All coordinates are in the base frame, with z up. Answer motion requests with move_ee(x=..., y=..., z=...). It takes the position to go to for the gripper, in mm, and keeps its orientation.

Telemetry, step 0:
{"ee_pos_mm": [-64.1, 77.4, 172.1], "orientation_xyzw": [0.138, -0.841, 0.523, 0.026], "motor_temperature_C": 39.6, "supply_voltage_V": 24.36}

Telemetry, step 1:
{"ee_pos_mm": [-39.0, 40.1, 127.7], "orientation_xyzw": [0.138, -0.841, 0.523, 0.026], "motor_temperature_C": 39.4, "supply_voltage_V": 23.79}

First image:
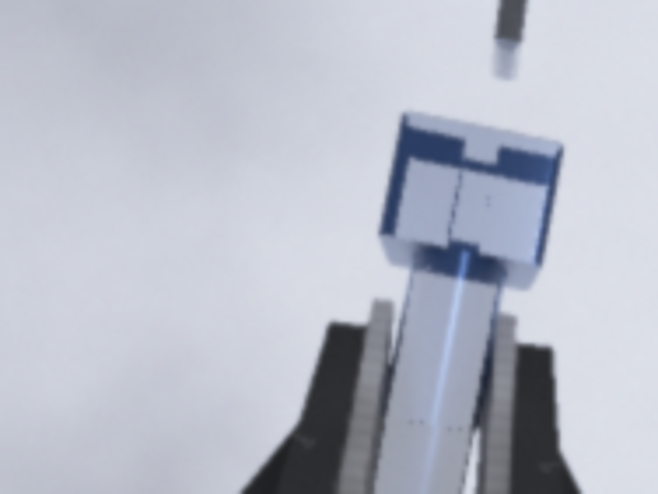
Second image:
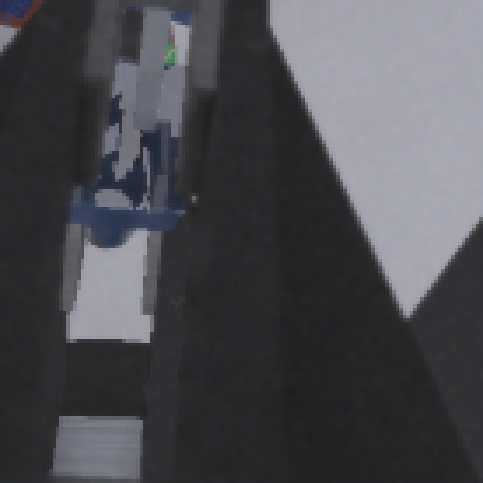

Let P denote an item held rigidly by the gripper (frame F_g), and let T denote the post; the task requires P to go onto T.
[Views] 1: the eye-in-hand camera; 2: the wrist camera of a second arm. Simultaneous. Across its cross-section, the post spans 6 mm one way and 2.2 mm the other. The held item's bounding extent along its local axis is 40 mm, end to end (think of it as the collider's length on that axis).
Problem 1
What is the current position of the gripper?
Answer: [-39.0, 40.1, 127.7]
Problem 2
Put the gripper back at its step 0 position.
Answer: move_ee(x=-64.1, y=77.4, z=172.1)
